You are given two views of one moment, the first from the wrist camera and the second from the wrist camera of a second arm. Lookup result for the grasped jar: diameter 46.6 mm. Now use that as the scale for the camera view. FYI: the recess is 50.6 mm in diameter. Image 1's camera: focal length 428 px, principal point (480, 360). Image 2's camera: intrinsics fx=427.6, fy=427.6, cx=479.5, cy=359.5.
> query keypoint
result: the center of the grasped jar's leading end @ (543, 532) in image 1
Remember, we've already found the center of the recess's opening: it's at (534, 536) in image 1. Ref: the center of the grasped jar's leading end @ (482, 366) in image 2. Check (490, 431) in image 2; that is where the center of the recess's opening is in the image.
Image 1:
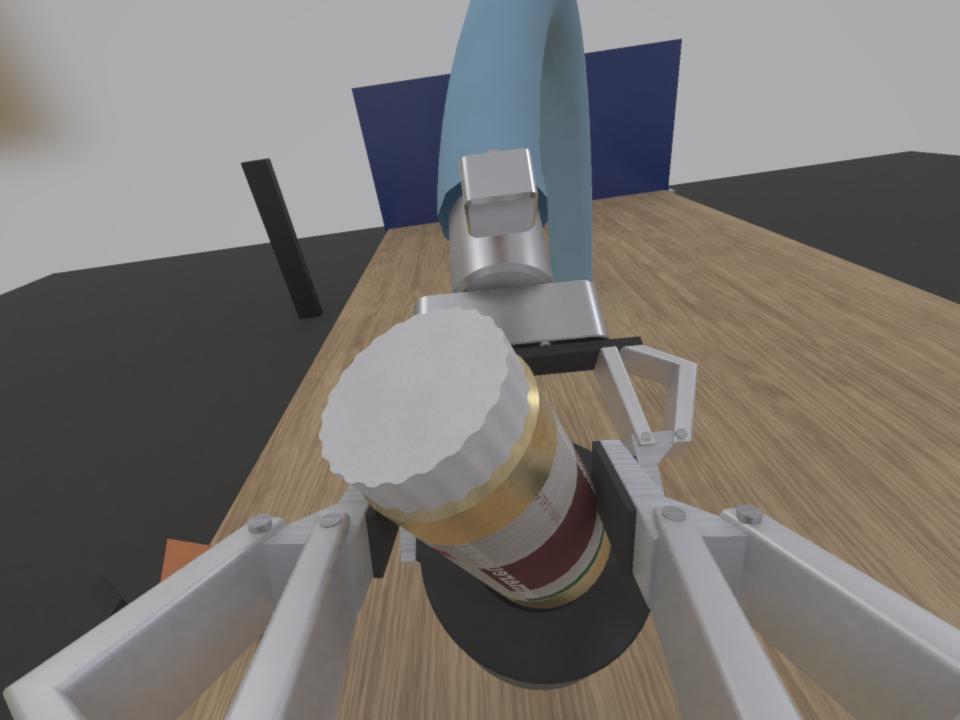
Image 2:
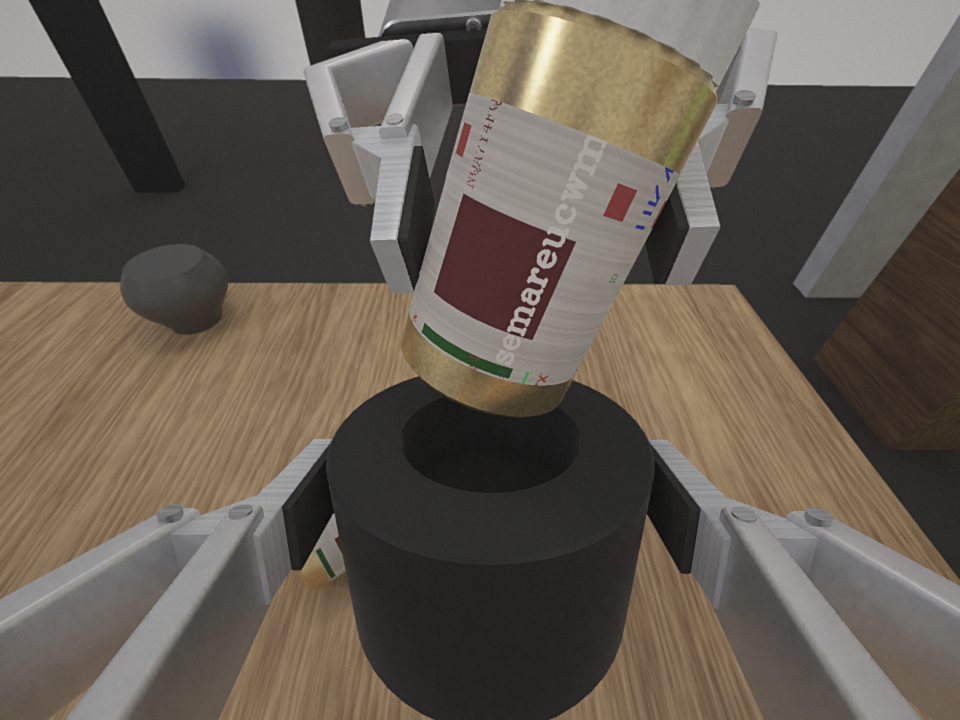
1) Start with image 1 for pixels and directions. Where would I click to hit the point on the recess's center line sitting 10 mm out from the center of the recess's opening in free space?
(534, 528)
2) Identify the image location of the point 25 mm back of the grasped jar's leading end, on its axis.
(516, 503)
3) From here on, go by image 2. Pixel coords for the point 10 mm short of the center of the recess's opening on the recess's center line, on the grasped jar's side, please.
(490, 400)
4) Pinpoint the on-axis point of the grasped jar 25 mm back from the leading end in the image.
(514, 284)
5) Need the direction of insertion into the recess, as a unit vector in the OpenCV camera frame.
[0.01, 0.91, 0.41]
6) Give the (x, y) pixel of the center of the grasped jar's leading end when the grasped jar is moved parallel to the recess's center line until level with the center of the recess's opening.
(482, 423)
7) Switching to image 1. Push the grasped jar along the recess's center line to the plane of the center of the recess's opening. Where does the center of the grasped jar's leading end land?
(541, 548)
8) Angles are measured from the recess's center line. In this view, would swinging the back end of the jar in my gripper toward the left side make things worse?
Yes
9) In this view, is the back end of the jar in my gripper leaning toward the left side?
Yes
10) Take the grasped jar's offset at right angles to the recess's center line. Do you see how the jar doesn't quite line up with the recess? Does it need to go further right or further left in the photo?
It needs to go further left.
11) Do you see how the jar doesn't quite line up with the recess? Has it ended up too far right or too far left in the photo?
It's ended up too far right.
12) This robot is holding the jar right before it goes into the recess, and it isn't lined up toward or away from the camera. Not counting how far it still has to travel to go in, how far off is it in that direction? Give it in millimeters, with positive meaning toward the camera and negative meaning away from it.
+3.8 mm
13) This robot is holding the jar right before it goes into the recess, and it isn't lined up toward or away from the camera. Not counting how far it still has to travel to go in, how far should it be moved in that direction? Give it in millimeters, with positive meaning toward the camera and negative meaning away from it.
-3.8 mm
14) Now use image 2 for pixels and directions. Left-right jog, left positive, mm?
-2.2 mm
